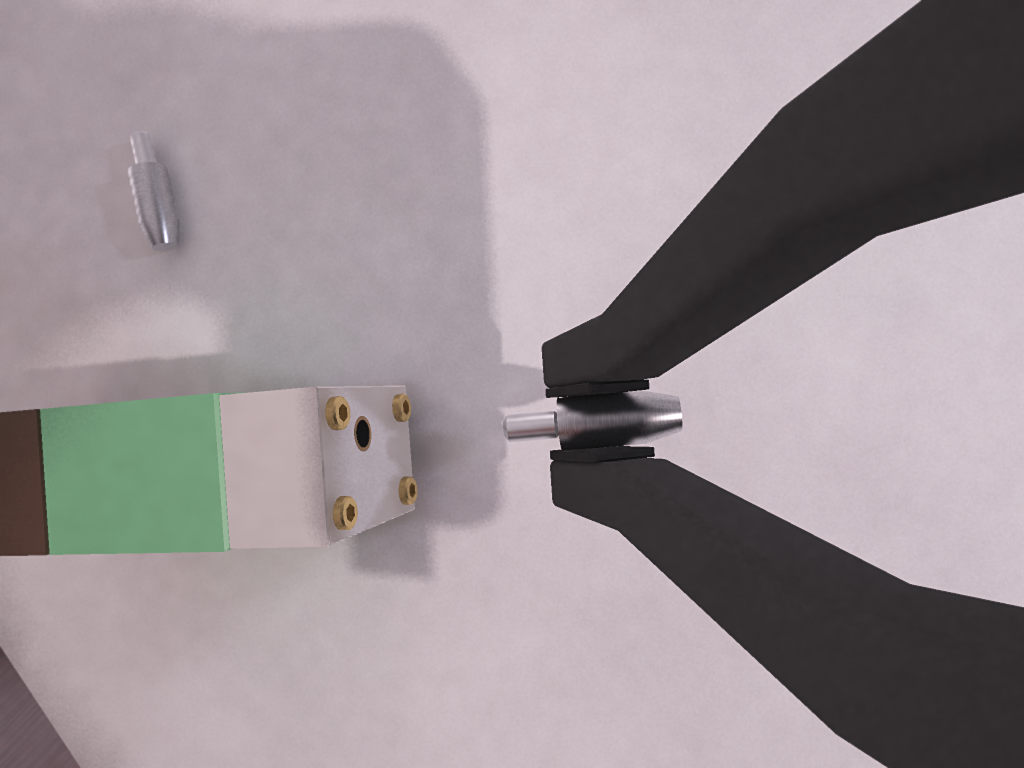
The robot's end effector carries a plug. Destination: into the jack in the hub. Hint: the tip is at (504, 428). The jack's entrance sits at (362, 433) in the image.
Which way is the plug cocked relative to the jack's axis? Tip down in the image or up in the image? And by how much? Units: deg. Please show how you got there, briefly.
Tip at (504, 428)
30 mm back along its center line: (657, 415)
If it were straight, that would be at (657, 418)
The difference has a component of 3.2 px up in the image
At about 5.27 px/mm, that's 3.2 / 5.27 = 0.6 mm
Its back end leans asin(0.6 / 30) = 1° that way, so its tip points down in the image
Answer: Down, 1°
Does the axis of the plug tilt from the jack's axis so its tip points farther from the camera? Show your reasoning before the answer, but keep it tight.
If it were straight, the plug would be seen about 73° from end-on
It's seen about 81° from end-on
Its back end leans 81 - 73 = 8° farther from the camera, so its tip points closer to the camera
Answer: No
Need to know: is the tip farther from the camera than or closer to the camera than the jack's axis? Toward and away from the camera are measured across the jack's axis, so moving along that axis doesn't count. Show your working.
Tip at (504, 428), jack at (362, 433)
Gap along the axis ≈ 33.2 mm
Pushed straight in, it lands at (355, 438)
Its miss has a component of 8.1 px closer to the camera
Scale that way ≈ 2.26 px/mm
Offset = 8.1 / 2.26 = 3.6 mm
Answer: Closer
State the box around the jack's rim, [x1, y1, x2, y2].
[356, 419, 369, 447]
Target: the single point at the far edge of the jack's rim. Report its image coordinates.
(369, 433)
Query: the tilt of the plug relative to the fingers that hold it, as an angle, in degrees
59°
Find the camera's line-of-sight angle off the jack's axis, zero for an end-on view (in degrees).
62°
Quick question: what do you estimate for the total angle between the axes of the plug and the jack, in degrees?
8°
